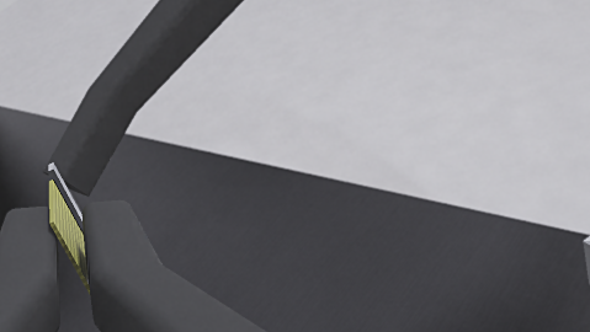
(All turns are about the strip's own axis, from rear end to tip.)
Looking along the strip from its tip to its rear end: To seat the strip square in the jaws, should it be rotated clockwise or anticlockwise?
anticlockwise

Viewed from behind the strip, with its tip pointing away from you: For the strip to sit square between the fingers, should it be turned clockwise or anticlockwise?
clockwise
